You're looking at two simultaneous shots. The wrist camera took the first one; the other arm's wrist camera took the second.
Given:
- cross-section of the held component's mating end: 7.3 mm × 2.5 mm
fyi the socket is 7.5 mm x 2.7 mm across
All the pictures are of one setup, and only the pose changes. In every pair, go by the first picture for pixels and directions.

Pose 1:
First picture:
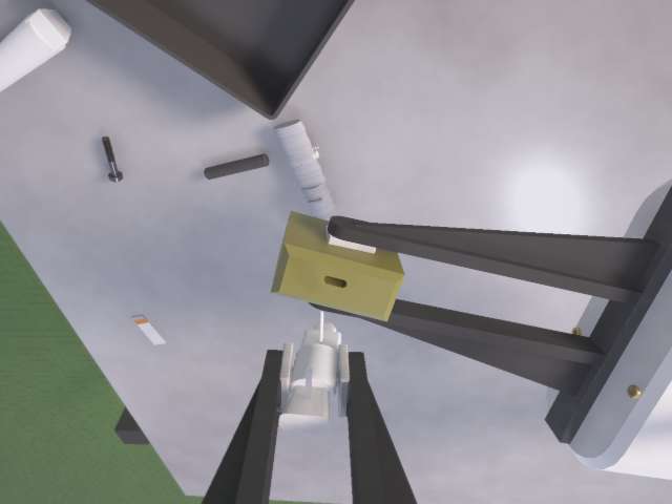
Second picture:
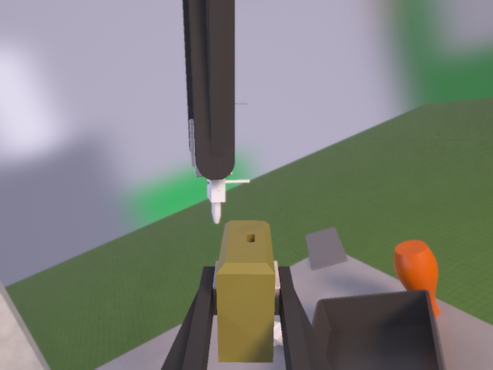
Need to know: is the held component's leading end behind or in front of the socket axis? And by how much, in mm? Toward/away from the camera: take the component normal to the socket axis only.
Behind, 11.6 mm
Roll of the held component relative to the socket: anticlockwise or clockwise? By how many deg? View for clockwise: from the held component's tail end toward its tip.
Anticlockwise, 14°
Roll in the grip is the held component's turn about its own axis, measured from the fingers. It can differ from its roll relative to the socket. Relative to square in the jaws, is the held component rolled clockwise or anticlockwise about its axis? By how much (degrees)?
0°
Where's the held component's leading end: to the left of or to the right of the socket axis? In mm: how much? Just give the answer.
Left, 3.2 mm

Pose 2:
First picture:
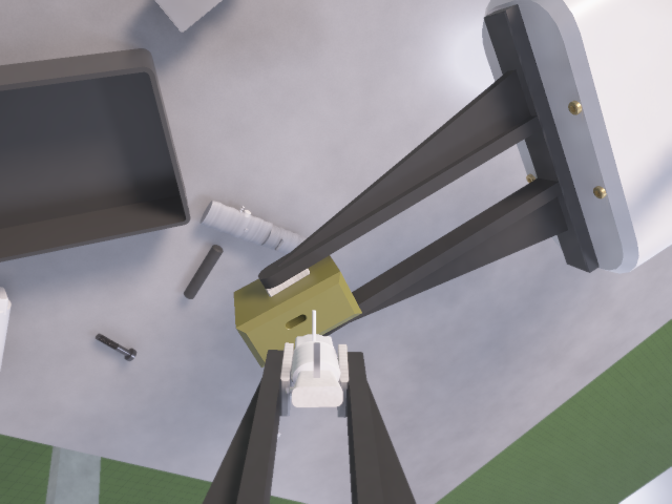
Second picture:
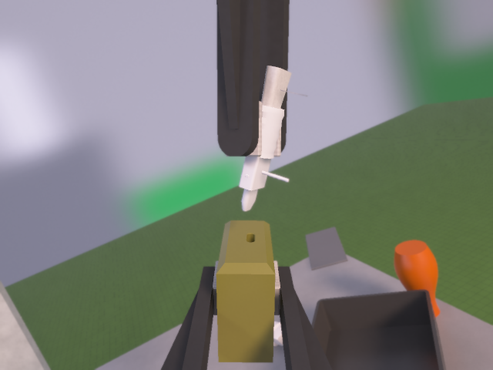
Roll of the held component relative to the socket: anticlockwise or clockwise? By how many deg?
Clockwise, 28°
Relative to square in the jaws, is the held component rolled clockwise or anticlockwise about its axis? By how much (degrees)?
Anticlockwise, 2°
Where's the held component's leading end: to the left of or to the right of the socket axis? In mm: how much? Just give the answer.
Right, 3.6 mm

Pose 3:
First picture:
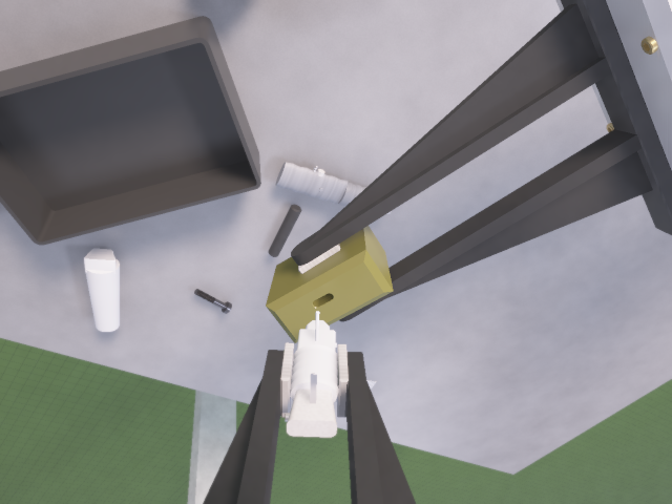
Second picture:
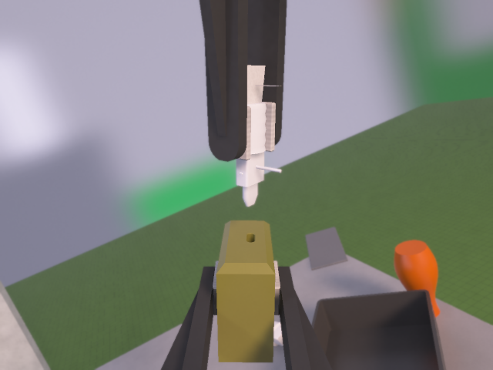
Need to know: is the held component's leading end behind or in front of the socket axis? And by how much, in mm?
Behind, 1.1 mm
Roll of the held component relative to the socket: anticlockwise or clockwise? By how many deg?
Clockwise, 34°
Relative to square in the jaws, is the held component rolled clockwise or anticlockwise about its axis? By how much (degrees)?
0°
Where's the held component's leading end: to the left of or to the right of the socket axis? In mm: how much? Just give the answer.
Left, 1.1 mm
